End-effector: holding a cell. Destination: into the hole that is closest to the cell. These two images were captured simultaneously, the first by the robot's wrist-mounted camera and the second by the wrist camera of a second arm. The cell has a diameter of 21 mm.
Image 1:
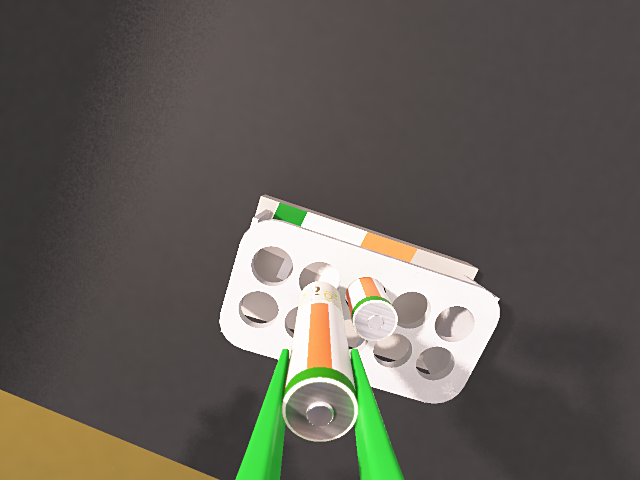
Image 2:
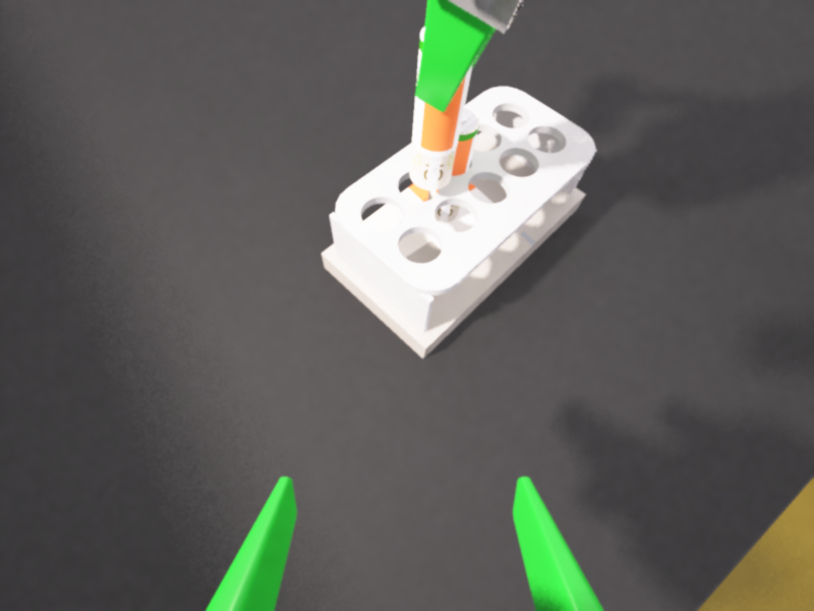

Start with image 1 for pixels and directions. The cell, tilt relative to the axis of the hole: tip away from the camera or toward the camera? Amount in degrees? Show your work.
If it were straight, the cell would be seen about 25° from end-on
It's seen about 25° from end-on
Its rear end leans 25 - 25 = 0°
=> 0°
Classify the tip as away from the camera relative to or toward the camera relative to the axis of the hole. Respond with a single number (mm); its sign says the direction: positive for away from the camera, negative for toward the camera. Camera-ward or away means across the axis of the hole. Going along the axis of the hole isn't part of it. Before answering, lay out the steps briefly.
Image 1: tip at [320, 300], hole at [319, 281]
Image 2: tip at [430, 174], hole at [418, 185]
Let g be the gap along the axis, d the offset away from image 1's camera, and s the offset to the right in image 1
s ≈ 0.3 mm
In image 1 it looks 9.4 mm out along the axis: 0.37 g + 0.93 d = 9.4
In image 2 it looks 6.0 mm out along the axis: 0.68 g - 0.26 d + 0.68 s = 6.0
Solving: g = 10.8 mm, d = 5.8 mm
=> 5.8
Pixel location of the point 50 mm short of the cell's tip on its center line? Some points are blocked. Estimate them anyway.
[320, 363]
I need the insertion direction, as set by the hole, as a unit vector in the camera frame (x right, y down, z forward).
[0.00, -0.23, 0.97]
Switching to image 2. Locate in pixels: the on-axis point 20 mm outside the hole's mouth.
[421, 157]
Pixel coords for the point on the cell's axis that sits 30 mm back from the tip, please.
[436, 126]
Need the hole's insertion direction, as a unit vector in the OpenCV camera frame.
[-0.04, 0.45, 0.89]
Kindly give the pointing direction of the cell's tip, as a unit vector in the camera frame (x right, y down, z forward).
[-0.04, 0.45, 0.89]
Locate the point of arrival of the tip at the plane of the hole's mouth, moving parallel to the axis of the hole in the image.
[428, 189]
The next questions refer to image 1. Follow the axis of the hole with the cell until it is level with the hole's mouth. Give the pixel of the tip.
[320, 291]
